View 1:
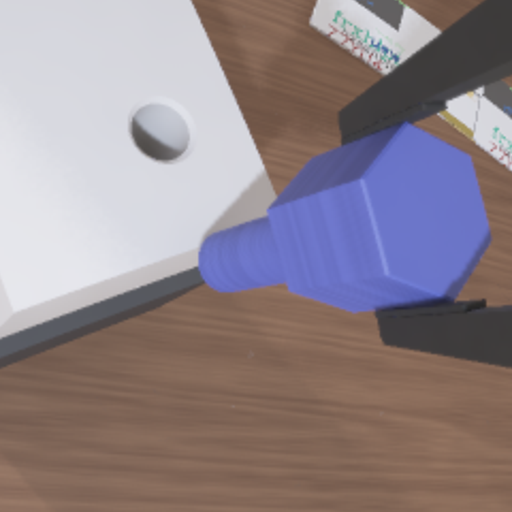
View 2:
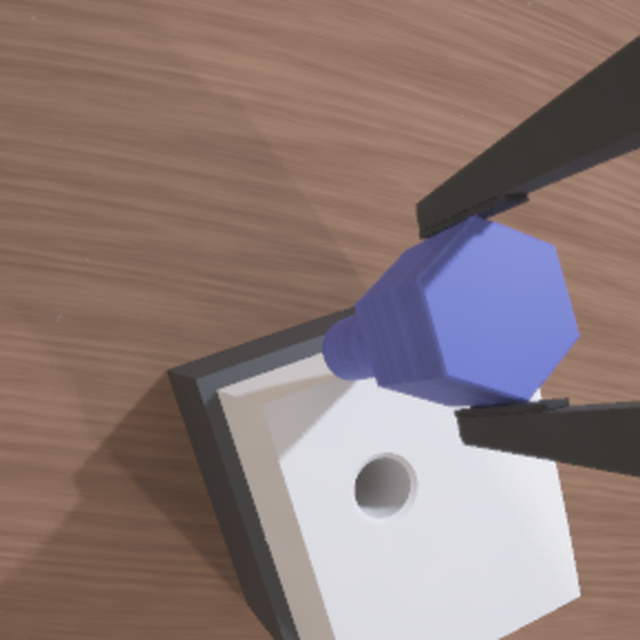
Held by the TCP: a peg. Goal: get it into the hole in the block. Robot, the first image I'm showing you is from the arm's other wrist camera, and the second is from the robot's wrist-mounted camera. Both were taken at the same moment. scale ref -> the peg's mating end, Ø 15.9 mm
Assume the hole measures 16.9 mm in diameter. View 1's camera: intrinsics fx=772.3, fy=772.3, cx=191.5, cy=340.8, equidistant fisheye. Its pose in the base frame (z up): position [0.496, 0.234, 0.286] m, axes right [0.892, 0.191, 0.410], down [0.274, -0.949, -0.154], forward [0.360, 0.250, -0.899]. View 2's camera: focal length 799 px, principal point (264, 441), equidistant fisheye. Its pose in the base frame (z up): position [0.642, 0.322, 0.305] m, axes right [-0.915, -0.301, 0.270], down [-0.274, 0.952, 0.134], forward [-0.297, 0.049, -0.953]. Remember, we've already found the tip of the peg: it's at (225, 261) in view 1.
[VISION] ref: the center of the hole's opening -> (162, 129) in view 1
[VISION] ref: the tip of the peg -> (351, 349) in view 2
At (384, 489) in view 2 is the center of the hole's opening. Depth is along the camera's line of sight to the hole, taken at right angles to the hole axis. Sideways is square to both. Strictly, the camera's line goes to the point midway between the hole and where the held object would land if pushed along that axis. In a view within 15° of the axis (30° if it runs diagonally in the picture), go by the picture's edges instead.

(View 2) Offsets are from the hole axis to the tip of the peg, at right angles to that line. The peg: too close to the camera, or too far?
Too close
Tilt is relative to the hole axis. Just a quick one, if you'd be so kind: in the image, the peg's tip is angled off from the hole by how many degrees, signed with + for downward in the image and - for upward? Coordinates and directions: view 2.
+6°
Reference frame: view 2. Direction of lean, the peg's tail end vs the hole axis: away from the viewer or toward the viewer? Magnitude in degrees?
Toward, 4°
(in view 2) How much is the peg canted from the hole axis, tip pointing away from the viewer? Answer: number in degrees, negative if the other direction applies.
4
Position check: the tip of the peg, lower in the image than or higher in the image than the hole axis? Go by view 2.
Higher
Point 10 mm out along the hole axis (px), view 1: (177, 114)
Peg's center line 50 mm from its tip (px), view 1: (347, 231)
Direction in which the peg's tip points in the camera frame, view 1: [-0.45, 0.03, 0.89]
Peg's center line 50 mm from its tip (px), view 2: (439, 325)
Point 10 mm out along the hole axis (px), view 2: (400, 496)
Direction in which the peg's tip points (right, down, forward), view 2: [-0.24, -0.01, 0.97]
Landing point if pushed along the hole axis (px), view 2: (345, 349)
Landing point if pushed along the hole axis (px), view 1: (218, 265)
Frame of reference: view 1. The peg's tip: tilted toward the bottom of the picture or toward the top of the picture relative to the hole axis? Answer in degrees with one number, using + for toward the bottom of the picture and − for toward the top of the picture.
-7
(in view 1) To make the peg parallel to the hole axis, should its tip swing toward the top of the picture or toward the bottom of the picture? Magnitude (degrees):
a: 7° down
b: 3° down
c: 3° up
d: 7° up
a
